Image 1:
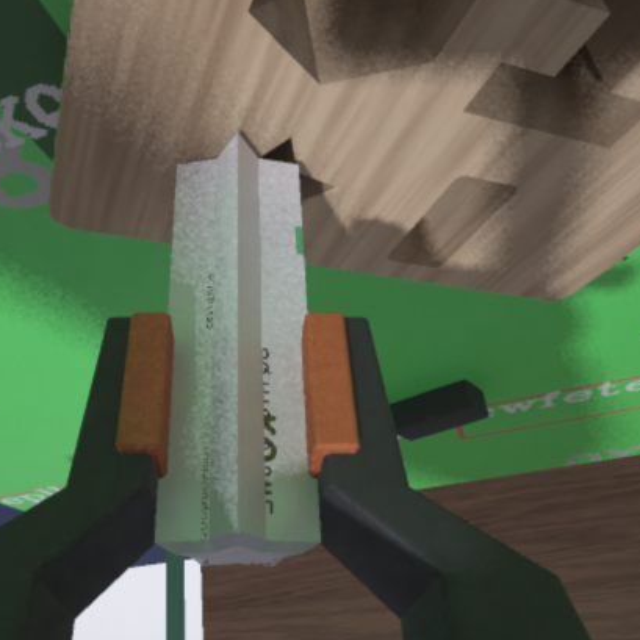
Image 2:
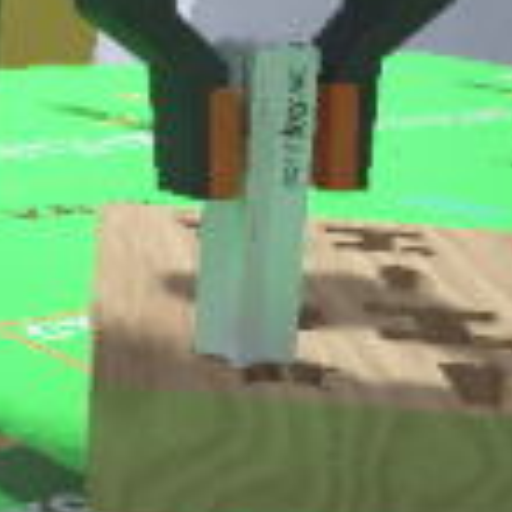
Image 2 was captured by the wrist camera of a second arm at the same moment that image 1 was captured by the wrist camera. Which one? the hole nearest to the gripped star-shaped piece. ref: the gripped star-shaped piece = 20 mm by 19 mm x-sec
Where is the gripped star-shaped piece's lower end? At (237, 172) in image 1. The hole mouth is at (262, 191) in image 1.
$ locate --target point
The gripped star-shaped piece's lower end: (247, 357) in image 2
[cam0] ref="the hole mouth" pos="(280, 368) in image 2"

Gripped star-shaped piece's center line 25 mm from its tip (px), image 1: (237, 298)
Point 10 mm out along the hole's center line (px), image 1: (267, 236)
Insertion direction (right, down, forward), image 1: [-0.06, -0.86, 0.50]
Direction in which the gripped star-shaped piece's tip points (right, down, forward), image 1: [0.00, -0.87, 0.49]
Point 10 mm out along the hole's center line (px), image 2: (286, 319)
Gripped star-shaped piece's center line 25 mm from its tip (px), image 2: (255, 234)
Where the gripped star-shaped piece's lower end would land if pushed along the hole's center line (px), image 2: (246, 359)
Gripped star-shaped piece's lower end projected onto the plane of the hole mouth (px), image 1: (237, 170)
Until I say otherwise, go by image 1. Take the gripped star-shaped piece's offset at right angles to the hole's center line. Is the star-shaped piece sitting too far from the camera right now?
No
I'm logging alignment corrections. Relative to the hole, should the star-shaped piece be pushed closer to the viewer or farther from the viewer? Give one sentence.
It should be pushed farther from the viewer.
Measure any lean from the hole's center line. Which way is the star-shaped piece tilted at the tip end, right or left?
Right
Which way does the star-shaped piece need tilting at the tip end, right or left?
Left
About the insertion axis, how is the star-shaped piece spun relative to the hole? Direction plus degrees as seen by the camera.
CCW 19°
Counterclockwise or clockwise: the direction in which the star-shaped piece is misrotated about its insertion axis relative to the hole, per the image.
counterclockwise
